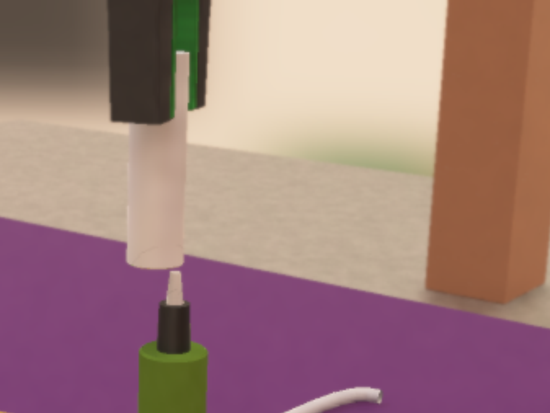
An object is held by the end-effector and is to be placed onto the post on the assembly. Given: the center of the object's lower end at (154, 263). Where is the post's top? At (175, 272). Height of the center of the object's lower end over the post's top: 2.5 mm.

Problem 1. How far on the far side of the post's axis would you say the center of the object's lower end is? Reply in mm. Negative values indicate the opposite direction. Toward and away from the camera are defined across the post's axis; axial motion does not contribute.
-2.3
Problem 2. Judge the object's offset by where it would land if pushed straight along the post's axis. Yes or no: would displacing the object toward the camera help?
No
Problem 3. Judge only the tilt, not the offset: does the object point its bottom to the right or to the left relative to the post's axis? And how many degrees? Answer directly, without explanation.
0°
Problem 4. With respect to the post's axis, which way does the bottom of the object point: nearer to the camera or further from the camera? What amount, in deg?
nearer, 2°
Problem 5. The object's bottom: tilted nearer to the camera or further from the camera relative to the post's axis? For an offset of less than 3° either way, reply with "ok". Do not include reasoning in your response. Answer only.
ok
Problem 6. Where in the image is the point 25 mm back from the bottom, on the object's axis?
(157, 150)
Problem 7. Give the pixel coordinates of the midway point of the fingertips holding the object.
(160, 113)
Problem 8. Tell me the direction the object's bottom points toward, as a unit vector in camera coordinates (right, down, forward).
[-0.04, 0.97, 0.23]
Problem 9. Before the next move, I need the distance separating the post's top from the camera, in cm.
27.0 cm
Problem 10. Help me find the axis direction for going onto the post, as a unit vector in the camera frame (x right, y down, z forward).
[-0.03, 0.97, 0.26]
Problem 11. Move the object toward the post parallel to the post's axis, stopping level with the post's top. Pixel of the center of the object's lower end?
(154, 274)
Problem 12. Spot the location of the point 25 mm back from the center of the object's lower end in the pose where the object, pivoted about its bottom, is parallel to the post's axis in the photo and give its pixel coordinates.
(157, 150)
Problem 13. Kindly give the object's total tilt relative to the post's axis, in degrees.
2°
